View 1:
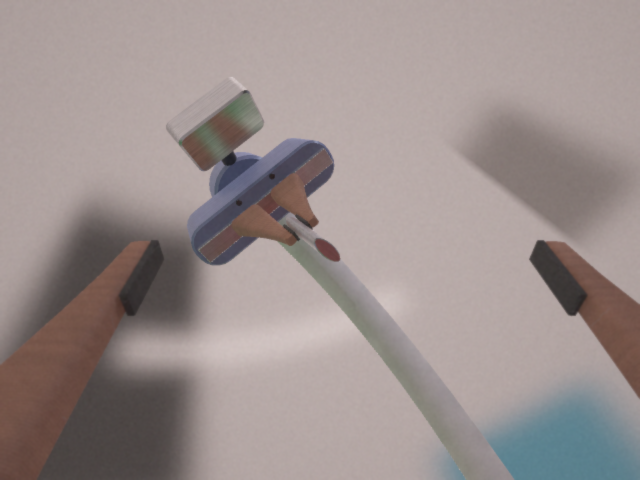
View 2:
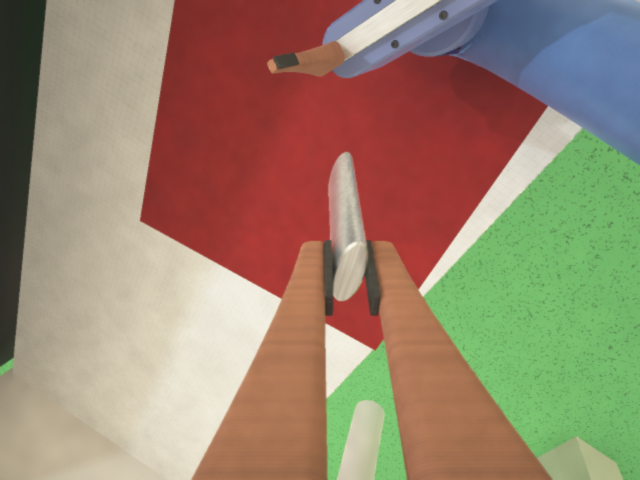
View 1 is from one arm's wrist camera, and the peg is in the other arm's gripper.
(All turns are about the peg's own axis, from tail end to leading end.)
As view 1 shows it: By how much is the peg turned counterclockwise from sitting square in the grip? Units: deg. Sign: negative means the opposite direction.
11
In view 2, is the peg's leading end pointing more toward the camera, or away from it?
Away
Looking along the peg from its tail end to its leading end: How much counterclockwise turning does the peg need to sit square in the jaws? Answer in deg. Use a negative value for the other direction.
11
